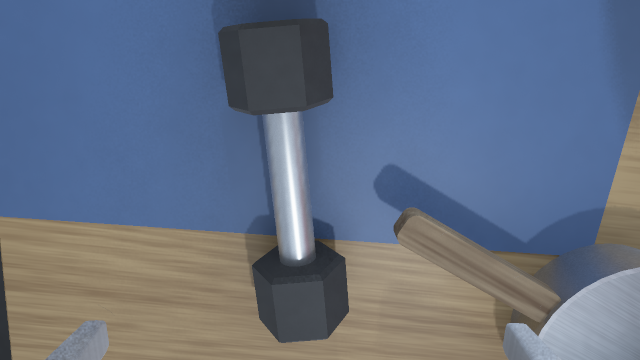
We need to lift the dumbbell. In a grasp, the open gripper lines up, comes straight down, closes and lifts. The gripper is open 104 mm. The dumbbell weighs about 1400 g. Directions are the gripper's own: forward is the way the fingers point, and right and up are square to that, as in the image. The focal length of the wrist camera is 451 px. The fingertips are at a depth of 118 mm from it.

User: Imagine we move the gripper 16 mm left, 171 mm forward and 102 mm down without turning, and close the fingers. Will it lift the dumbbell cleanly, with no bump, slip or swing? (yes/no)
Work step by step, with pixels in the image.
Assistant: Open fingertips: (209, 303) and (360, 305)
Their height above the table: 24 mm
Way in: clear.
The fingers overlap it by 30 mm from their tips.
Width at the pads: 62 mm
Once gripped, the pads press on it head-on.
Weight: about 1400 g
Center of mass: (290, 186), 87 mm horizontally from the middle of where it's gripped
That's more twist than the pads can resist.
Answer: no
